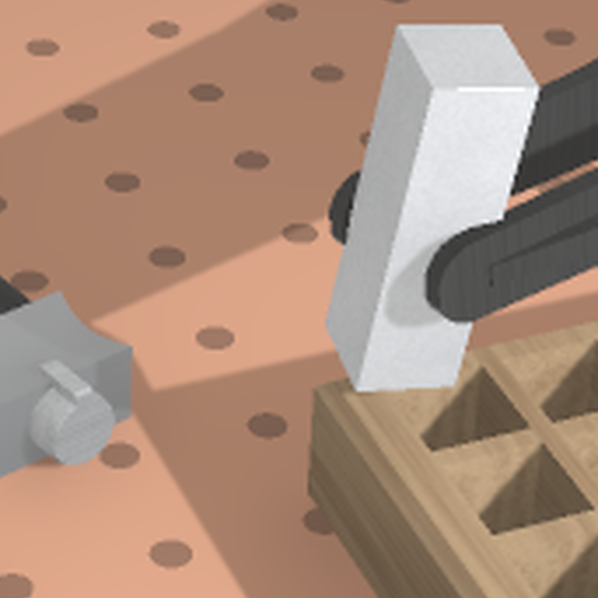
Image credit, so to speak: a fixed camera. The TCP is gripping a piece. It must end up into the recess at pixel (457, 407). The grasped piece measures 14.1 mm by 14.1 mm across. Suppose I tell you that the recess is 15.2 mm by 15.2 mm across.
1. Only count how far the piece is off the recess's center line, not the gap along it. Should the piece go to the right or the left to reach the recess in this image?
The right
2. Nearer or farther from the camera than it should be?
nearer
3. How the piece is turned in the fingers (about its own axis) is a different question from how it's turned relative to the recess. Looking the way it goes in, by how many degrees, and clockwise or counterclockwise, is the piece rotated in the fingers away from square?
It's rotated 16.9° clockwise away from square.
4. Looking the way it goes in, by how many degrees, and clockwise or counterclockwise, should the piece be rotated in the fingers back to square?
It should be rotated 16.9° counterclockwise back to square.
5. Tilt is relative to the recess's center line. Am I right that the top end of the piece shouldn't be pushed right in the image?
Yes
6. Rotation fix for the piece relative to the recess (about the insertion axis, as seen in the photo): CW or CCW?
CCW
